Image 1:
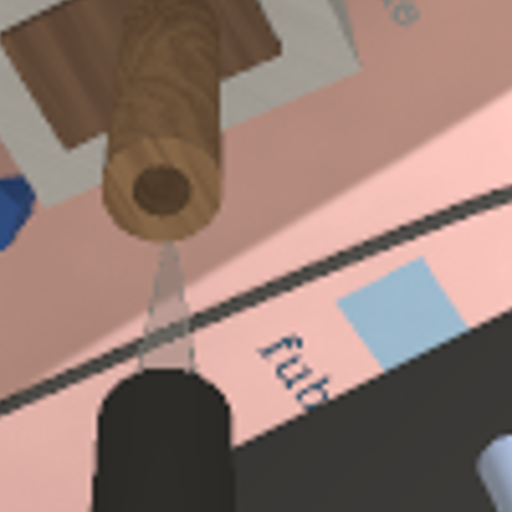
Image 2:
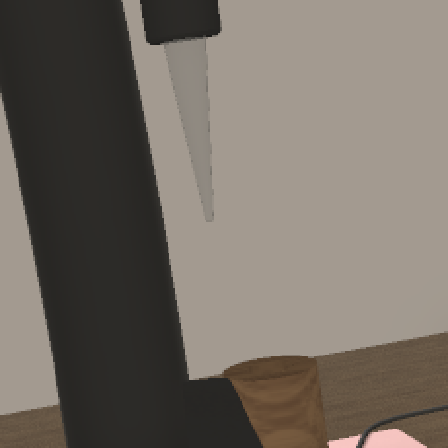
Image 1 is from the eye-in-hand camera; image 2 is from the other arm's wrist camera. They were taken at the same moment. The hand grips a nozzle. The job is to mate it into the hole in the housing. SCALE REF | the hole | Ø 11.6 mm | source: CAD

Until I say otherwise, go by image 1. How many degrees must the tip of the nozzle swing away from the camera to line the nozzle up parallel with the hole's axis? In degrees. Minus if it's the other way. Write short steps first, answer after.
Tip at [170, 245]
50 mm back along its center line: [164, 436]
If it were straight, that would be at [164, 436]
The difference has a component of 0.0 px toward the camera
At about 5.53 px/mm, that's 0.0 / 5.53 = 0.0 mm
Its tail end leans asin(0.0 / 50) = 0° that way
=> 0
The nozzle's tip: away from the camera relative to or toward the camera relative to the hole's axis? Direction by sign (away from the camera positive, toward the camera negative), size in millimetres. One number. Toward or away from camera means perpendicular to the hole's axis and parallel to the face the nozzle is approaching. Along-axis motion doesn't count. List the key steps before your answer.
Image 1: tip at [170, 245], hole at [162, 191]
Image 2: tip at [209, 220], hole at [269, 367]
Let g be the gap along the axis, d the offset away from image 1's camera, and s the offset to the right in image 1
s ≈ 1.8 mm
In image 1 it looks 9.0 mm out along the axis: 0.5 g + 0.87 d - 0.01 s = 9.0
In image 2 it looks 38.1 mm out along the axis: 0.97 g - 0.08 d + 0.21 s = 38.1
Solving: g = 37.9 mm, d = -11.4 mm
=> -11.4
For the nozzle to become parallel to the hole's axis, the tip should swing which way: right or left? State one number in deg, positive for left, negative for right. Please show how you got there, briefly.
Tip at [170, 245]
50 mm back along its center line: [164, 436]
If it were straight, that would be at [164, 436]
The difference has a component of 0.0 px left
At about 7.19 px/mm, that's 0.0 / 7.19 = 0.0 mm
Its tail end leans asin(0.0 / 50) = 0° that way
=> 0
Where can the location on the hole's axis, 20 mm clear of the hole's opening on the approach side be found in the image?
[159, 245]
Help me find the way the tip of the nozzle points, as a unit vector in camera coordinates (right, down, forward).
[-0.06, -0.60, 0.80]
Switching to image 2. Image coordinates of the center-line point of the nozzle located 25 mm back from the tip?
[195, 122]
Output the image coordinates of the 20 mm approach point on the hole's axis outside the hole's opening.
[258, 288]
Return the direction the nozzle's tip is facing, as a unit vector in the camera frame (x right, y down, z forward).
[0.14, 0.99, 0.08]
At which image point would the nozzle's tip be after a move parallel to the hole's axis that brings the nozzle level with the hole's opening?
[230, 367]
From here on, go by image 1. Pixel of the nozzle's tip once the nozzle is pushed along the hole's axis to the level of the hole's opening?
[173, 140]
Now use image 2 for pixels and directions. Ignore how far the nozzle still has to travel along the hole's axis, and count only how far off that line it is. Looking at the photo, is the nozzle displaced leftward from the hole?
Yes
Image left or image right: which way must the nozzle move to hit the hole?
Image right
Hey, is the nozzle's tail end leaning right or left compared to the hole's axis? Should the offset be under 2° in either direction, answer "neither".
neither
